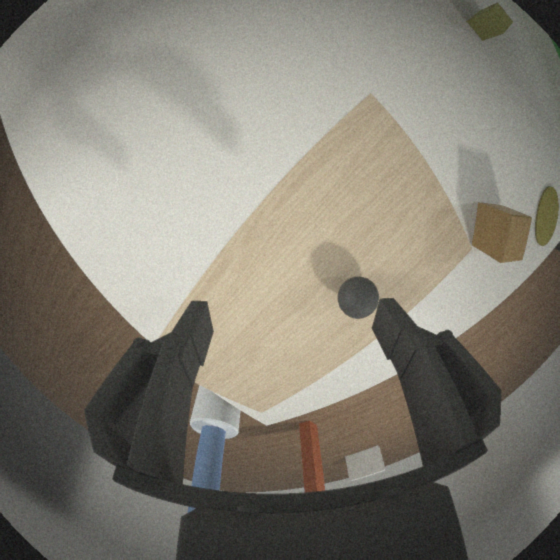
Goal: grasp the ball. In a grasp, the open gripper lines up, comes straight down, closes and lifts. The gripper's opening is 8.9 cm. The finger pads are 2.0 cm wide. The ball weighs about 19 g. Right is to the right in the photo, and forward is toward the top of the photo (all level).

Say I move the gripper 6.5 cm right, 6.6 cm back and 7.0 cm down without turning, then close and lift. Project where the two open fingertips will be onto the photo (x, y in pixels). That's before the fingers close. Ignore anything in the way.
(308, 326) and (392, 321)

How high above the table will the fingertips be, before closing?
2.4 cm

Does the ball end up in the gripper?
No

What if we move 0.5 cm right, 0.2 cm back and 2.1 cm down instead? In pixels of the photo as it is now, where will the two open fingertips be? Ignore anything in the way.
(227, 298) and (369, 296)

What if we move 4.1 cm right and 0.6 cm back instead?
(289, 326) and (428, 317)

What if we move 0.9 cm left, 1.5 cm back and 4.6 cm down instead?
(216, 295) and (337, 294)

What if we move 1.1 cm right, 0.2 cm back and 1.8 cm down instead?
(236, 301) and (380, 298)
